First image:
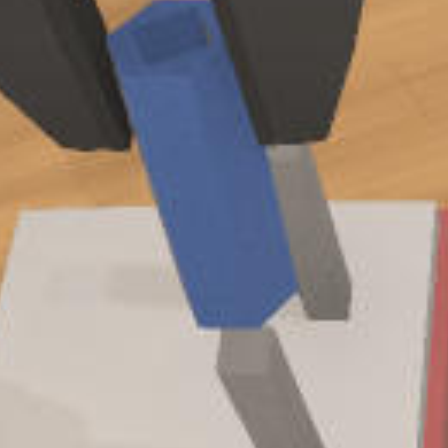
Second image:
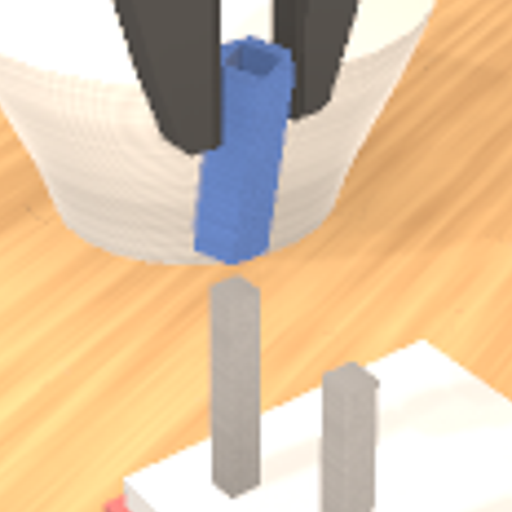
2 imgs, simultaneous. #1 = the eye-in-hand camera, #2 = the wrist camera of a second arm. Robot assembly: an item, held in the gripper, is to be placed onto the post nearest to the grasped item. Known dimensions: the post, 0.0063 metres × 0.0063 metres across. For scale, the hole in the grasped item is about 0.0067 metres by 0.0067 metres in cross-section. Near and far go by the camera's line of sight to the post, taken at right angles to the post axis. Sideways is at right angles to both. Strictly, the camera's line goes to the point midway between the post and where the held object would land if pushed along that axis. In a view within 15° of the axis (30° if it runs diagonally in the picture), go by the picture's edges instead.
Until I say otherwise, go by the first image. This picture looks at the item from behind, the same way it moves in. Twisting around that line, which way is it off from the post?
Counterclockwise.
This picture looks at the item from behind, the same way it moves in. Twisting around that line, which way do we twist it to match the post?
Clockwise.
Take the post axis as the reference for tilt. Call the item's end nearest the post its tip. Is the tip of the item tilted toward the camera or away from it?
toward
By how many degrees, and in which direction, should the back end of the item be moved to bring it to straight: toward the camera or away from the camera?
10°, toward the camera
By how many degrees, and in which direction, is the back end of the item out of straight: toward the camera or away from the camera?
10°, away from the camera
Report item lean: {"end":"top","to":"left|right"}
{"end":"top","to":"right"}
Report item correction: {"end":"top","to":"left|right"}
{"end":"top","to":"left"}
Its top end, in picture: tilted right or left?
right
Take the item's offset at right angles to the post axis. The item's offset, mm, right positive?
2.3 mm
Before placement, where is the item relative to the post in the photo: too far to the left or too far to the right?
It's too far to the right.
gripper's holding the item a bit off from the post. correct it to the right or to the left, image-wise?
to the left
